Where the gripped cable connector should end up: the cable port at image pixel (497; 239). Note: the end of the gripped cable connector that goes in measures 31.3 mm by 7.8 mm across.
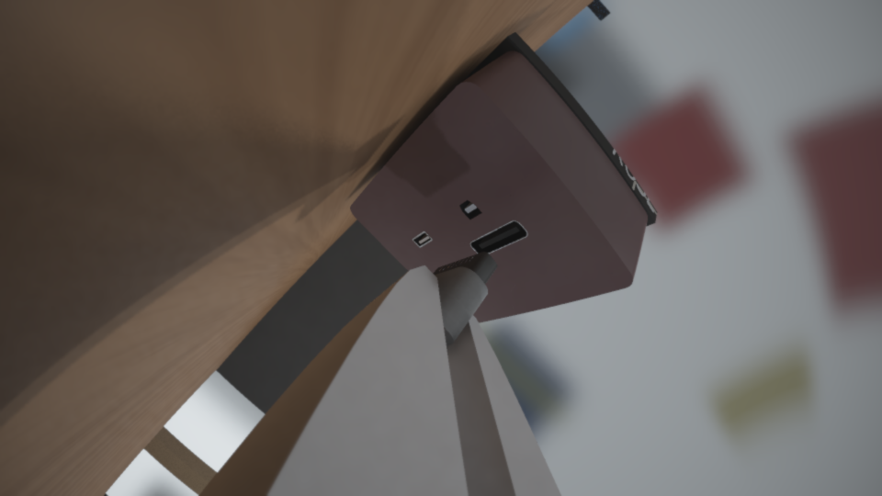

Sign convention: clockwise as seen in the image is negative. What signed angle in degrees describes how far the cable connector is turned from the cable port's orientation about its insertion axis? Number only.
-4
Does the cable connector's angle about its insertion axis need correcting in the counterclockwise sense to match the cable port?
Yes.
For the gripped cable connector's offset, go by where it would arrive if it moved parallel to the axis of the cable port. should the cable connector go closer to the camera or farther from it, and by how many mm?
farther from the camera, 4.9 mm
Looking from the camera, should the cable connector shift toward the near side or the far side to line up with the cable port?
Far side
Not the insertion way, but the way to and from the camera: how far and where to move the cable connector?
4.9 mm farther from the camera
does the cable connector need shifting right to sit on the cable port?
yes
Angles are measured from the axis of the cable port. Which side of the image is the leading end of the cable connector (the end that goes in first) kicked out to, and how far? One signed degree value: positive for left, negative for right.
-2°
